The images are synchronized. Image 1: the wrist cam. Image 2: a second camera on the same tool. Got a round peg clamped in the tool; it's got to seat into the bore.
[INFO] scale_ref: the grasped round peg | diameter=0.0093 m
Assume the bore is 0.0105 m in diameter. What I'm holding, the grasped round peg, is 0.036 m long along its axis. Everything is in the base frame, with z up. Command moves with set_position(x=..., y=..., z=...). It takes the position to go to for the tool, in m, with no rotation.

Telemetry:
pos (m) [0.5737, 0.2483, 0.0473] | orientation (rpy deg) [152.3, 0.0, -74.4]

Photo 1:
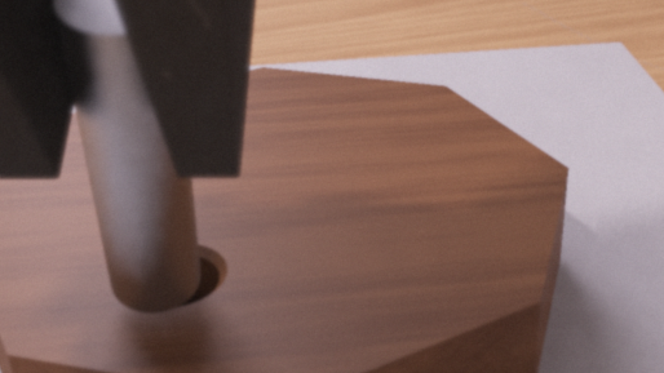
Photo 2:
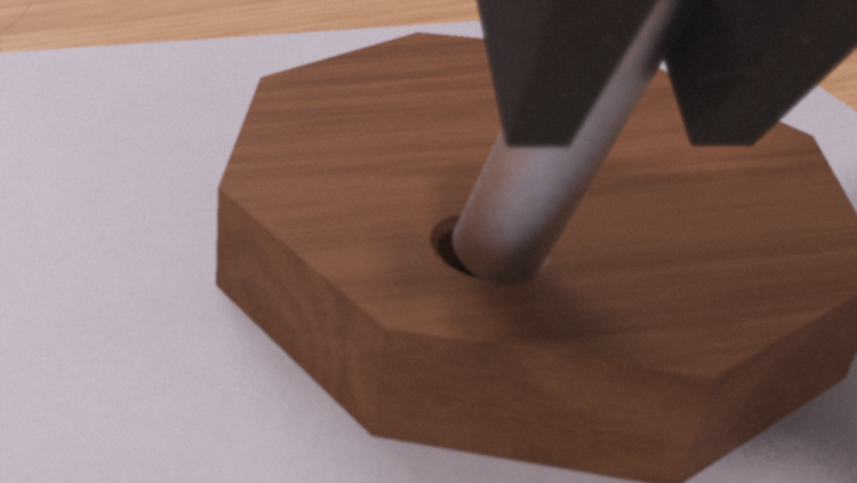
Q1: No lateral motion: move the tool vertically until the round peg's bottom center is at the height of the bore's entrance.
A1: set_position(x=0.5737, y=0.2483, z=0.0449)
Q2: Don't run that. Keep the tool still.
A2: set_position(x=0.5737, y=0.2483, z=0.0473)
